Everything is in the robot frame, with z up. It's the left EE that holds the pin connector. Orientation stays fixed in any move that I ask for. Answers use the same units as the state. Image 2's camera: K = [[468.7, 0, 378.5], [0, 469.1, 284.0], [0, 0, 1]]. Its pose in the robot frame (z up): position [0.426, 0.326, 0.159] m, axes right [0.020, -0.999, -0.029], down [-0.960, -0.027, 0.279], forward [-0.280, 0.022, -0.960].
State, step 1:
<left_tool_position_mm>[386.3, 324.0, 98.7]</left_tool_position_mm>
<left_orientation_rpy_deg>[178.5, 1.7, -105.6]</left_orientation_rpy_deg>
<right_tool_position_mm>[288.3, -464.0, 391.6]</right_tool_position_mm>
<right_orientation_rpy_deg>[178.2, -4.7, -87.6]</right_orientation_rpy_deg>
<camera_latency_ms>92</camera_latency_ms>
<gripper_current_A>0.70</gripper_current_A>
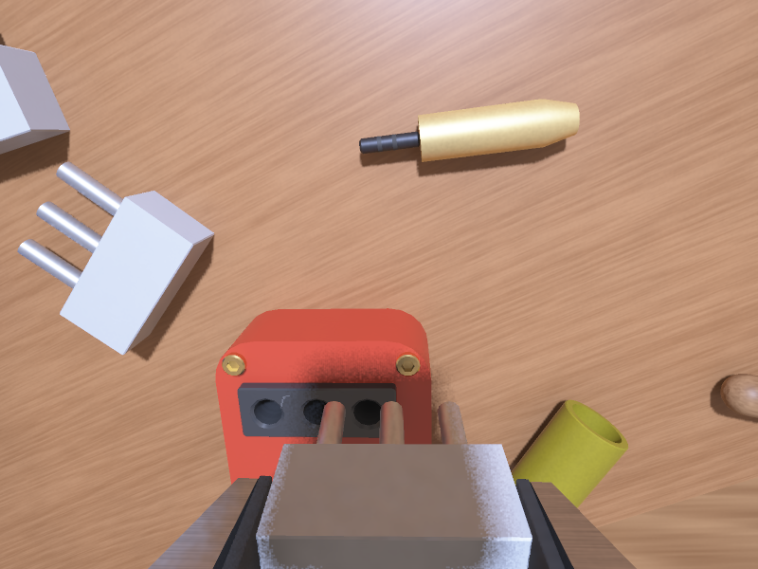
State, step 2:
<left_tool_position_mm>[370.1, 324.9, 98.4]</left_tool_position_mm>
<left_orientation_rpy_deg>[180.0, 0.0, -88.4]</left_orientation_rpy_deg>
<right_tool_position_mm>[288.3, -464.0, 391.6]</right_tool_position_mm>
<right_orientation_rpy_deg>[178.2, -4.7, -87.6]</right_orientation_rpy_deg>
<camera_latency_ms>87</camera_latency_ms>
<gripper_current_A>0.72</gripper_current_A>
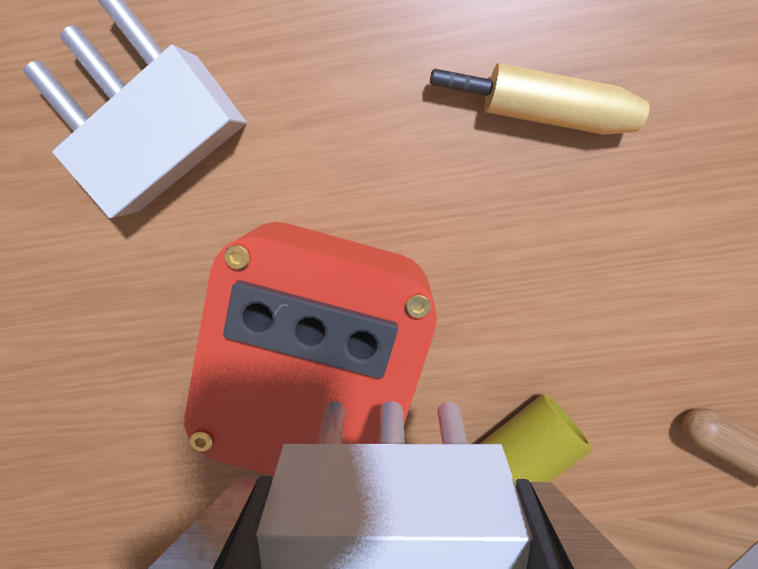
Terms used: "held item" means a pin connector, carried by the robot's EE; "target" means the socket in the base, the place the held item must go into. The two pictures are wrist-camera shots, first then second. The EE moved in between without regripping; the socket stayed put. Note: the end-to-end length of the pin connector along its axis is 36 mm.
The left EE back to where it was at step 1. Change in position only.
[16.2, -0.9, 0.3]

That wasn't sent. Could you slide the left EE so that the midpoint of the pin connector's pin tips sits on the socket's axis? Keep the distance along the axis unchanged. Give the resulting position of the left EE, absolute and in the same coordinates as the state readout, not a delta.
[383.6, 343.4, 98.4]
